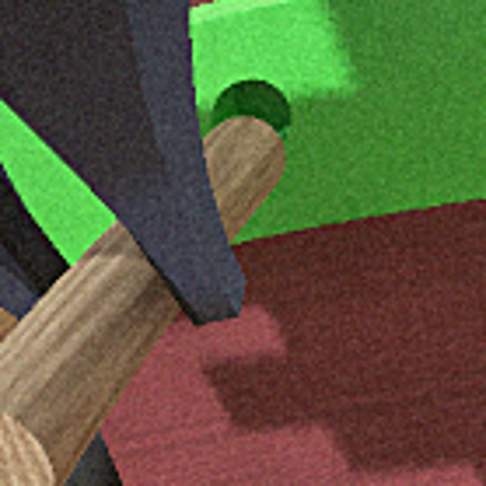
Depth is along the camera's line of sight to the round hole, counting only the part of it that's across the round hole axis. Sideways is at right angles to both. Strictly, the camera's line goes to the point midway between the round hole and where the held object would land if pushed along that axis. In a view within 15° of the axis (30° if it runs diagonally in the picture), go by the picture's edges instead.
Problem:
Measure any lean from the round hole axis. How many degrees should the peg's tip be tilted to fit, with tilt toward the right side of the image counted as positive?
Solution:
-5°
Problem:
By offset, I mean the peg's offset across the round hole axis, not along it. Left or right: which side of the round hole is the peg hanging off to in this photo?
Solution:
right
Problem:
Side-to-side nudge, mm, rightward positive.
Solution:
-2.4 mm
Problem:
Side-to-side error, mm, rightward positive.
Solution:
2.4 mm
